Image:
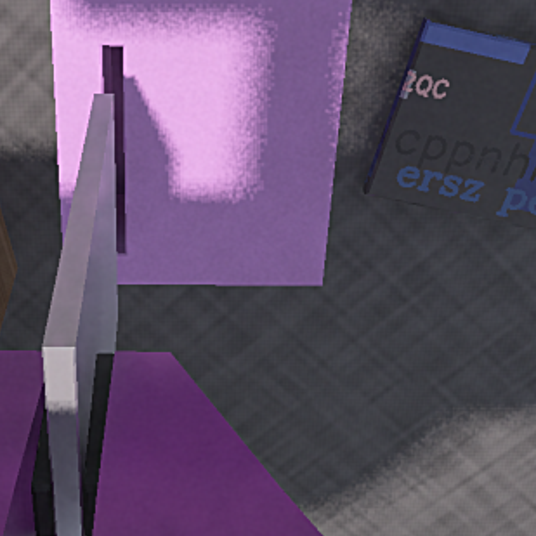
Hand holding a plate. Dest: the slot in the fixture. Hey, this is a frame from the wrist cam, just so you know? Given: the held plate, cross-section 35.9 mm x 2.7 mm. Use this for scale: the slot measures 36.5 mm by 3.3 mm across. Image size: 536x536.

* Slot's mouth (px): (114,156)
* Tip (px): (106,211)
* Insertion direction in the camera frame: [0.02, -0.51, 0.86]
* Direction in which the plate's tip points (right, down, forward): [0.02, -0.52, 0.86]
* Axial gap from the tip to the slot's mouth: 21 mm
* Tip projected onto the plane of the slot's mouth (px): (113,157)
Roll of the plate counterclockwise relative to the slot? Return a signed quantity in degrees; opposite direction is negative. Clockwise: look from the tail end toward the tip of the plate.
0
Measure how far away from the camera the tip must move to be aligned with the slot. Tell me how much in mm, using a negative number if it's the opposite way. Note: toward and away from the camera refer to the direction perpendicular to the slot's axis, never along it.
0
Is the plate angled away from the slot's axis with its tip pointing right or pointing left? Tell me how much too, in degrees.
0 deg
